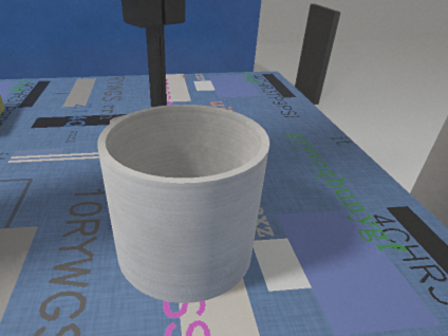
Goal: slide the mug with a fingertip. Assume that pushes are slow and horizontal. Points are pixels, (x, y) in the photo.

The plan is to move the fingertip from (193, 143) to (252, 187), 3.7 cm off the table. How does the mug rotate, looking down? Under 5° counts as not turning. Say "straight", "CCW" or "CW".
CW
